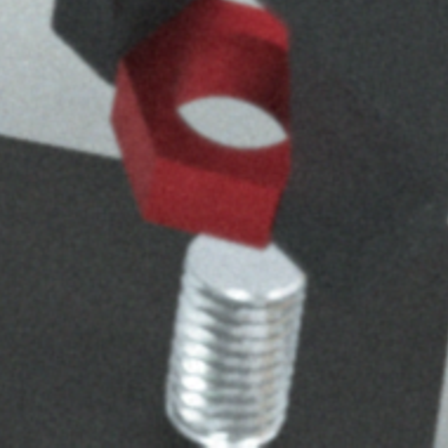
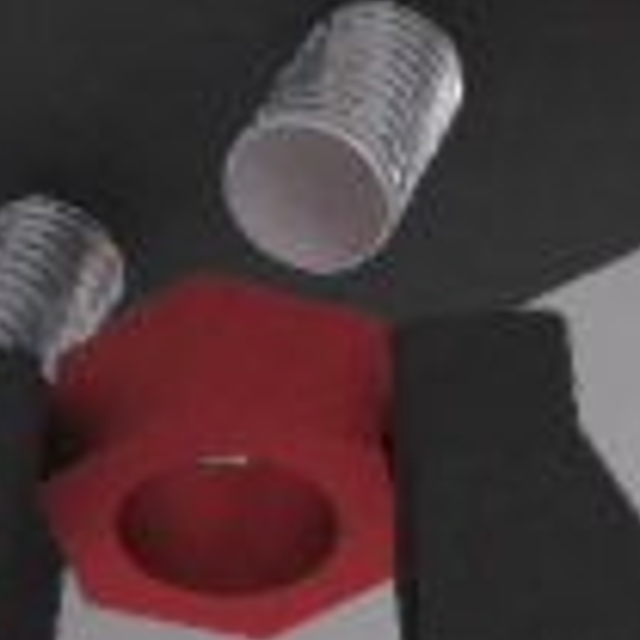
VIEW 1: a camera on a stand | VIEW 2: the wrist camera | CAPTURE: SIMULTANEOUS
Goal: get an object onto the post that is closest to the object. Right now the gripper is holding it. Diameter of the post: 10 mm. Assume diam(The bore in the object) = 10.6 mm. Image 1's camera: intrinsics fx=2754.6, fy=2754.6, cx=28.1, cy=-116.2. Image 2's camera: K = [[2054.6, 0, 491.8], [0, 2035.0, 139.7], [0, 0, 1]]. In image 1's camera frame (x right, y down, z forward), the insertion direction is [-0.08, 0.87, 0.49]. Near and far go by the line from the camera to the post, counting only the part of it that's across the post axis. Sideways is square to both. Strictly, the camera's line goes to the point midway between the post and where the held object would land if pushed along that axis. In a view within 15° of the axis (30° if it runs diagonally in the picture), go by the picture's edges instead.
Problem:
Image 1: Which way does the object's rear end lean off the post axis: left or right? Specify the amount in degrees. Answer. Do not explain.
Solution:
4 deg right
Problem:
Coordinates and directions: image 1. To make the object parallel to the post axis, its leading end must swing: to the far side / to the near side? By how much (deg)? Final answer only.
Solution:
20 deg to the near side
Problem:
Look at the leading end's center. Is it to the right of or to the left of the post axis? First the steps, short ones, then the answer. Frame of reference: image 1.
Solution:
Leading end at (224, 153), post at (247, 258)
Gap along the axis ≈ 12.1 mm
Pushed straight on, it lands at (206, 279)
Its miss has a component of 37.6 px left
Scale that way ≈ 12.62 px/mm
Offset = 37.6 / 12.62 = 3.0 mm
Answer: Left
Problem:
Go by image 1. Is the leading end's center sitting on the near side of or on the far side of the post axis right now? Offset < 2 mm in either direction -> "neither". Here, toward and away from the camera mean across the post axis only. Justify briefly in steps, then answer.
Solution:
Image 1: leading end at (224, 153), post at (247, 258)
Image 2: leading end at (236, 394), post at (306, 198)
Let g be the gap along the axis, d the offset away from image 1's camera, and s the offset to the right in image 1
s ≈ -3.0 mm
In image 1 it looks 7.7 mm out along the axis: 0.8 g + 0.59 d = 7.7
In image 2 it looks 2.2 mm across the axis (right is positive): -0.93 d + 0.36 s = 2.2
Solving: g = 12.2 mm, d = -3.5 mm
Answer: Near side
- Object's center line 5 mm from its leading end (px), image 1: (234, 116)
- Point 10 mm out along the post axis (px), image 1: (263, 156)
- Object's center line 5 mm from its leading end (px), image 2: (231, 471)
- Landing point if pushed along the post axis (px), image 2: (309, 269)
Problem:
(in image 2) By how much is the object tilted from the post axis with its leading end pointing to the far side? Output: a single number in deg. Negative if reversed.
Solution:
-4
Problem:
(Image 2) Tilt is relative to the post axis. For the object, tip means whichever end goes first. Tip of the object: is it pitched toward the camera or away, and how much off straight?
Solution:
Toward, 4°
